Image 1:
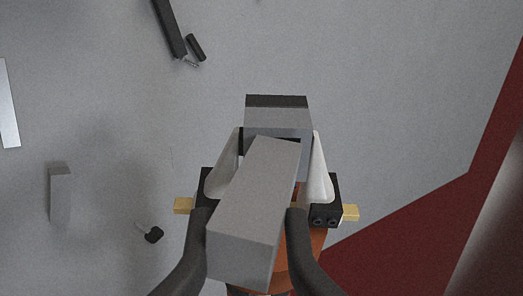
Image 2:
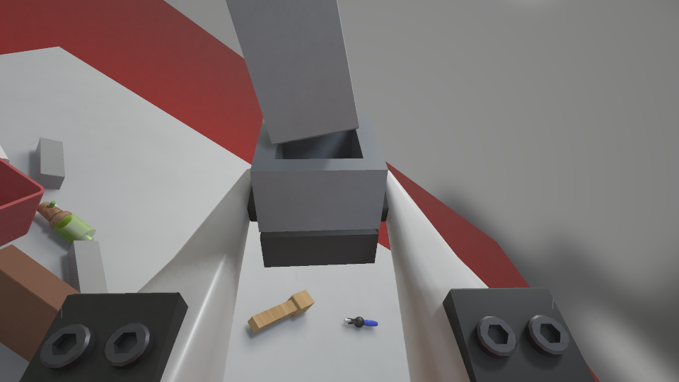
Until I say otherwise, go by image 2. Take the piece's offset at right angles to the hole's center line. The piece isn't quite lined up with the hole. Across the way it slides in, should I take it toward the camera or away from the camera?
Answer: toward
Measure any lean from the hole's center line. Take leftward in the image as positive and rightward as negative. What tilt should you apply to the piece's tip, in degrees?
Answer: 13°
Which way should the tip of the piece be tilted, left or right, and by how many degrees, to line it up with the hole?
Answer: Left, 13 degrees
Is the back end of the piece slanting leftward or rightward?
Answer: It slants leftward.
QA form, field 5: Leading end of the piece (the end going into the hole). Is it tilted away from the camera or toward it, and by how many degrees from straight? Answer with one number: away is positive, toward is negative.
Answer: -8°
